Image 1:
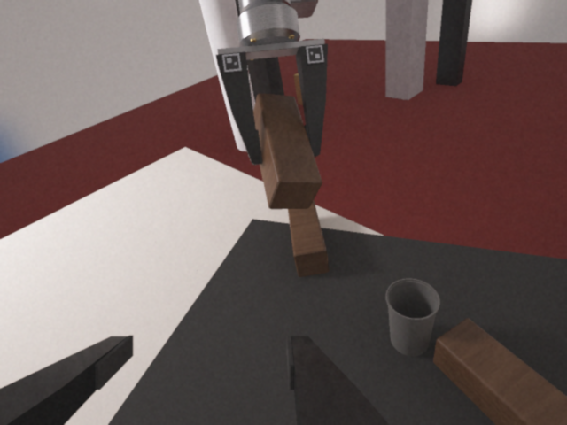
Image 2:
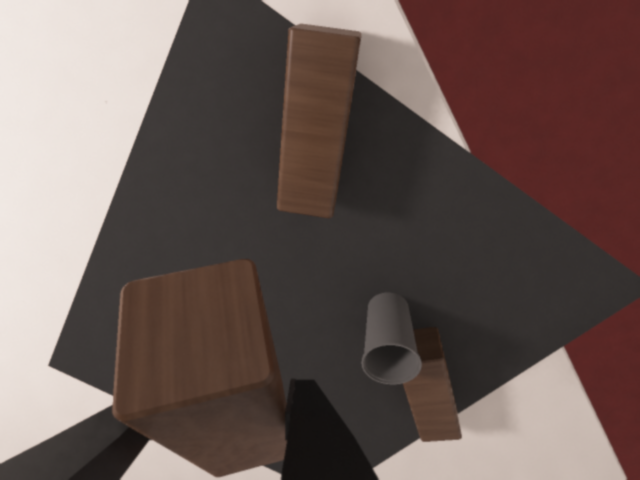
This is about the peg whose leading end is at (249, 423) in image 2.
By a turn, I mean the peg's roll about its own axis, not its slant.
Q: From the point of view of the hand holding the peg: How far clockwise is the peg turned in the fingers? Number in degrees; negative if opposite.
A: -14
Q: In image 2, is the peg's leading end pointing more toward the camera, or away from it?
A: away
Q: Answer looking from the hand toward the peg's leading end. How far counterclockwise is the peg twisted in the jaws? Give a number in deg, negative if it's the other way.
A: 14
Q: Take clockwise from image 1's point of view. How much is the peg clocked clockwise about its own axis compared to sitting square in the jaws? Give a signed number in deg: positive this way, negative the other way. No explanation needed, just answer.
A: 14
